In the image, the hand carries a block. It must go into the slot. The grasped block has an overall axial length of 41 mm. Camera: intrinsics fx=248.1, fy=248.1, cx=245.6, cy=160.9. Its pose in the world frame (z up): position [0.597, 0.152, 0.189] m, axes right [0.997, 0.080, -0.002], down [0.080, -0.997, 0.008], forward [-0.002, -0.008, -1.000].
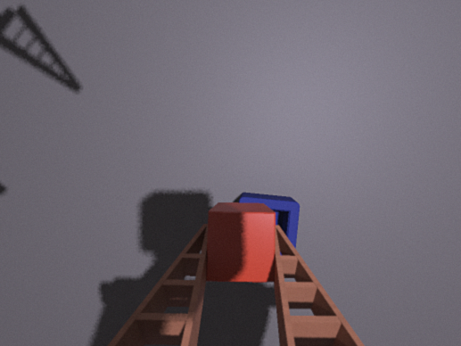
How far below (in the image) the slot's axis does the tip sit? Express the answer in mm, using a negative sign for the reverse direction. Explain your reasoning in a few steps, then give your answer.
Tip at (240, 225), slot at (267, 229)
Gap along the axis ≈ 35.5 mm
Pushed straight in, it lands at (241, 210)
Its miss has a component of 19.5 px toward the top of the picture
Scale that way ≈ 1.59 px/mm
Offset = 19.5 / 1.59 = 12.3 mm
Answer: -12.3

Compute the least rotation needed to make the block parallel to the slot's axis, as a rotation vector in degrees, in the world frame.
[6, -1, 0]

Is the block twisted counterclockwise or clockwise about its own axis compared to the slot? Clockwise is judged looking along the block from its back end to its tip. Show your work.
Across its tip, its midline runs from (218, 225) to (262, 225)
Matched to the slot, that would run from (218, 223) to (262, 227)
So it's rolled about 4° counterclockwise
Answer: counterclockwise

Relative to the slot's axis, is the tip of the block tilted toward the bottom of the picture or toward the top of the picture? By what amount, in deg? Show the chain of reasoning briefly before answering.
Tip at (240, 225)
30 mm back along its center line: (240, 239)
If it were straight, that would be at (238, 247)
The difference has a component of 8.2 px toward the top of the picture
At about 2.75 px/mm, that's 8.2 / 2.75 = 3.0 mm
Its back end leans asin(3.0 / 30) = 6° that way, so its tip points toward the bottom of the picture
Answer: down, 6 deg

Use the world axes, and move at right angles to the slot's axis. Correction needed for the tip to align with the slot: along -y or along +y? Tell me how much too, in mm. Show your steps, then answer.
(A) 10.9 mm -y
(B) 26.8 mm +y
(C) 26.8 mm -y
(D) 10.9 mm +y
Move right ≈ 15.8 mm, along [1.00, 0.08, 0.00]
Move toward the bottom of the picture ≈ 12.2 mm, along [0.08, -1.00, 0.00]
y: 15.8 × 0.08 + 12.2 × -1.0 = -10.9 mm
Answer: A

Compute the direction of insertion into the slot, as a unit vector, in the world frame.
[0.00, 0.00, -1.00]

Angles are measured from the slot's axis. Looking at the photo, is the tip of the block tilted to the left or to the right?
To the left.
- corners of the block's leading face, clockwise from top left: (219, 203), (262, 203), (261, 248), (217, 247)
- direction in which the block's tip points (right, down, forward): [-0.03, 0.09, 1.00]
